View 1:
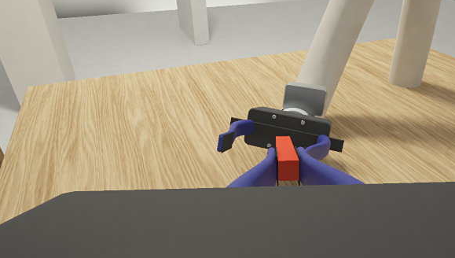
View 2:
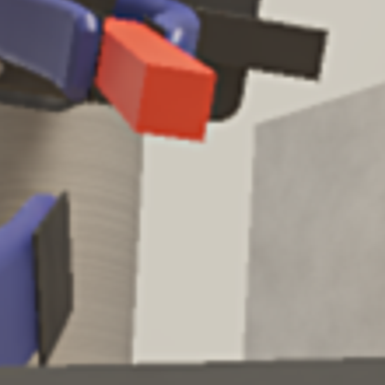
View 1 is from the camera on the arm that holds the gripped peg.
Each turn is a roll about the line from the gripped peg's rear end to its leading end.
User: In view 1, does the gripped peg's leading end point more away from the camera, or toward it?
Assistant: away
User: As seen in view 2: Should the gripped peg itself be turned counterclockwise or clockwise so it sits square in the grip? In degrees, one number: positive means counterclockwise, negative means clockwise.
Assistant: -1
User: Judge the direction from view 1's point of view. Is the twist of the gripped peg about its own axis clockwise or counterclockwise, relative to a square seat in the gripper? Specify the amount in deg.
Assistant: 1° clockwise
